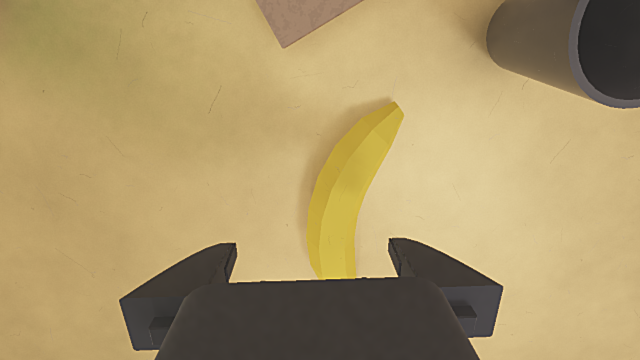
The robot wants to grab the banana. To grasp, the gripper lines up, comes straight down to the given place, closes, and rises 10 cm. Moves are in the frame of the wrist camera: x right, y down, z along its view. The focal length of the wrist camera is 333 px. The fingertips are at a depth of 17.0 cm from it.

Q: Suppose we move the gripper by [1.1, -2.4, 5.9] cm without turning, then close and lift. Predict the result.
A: It's held firmly, and lifts cleanly.

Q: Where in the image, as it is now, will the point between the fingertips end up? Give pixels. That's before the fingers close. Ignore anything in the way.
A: [331, 194]
